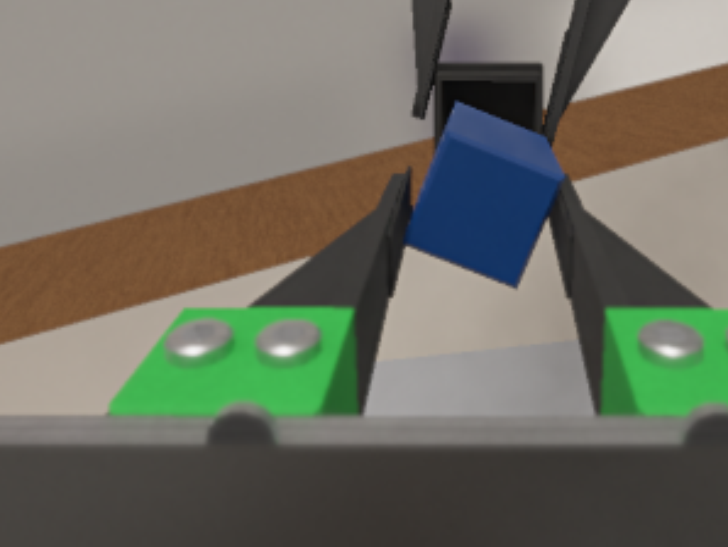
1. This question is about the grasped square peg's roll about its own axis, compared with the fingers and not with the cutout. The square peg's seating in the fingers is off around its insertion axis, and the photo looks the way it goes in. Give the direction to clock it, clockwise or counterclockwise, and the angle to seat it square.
counterclockwise, 22°

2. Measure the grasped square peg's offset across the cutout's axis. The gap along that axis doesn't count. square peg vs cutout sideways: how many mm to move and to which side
1.5 mm, right

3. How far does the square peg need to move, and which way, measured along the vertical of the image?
3.6 mm toward the top

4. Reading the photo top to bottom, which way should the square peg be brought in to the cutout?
Toward the top

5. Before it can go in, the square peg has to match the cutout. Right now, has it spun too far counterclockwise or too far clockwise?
clockwise

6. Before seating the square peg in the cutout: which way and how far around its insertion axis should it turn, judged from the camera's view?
counterclockwise 22°
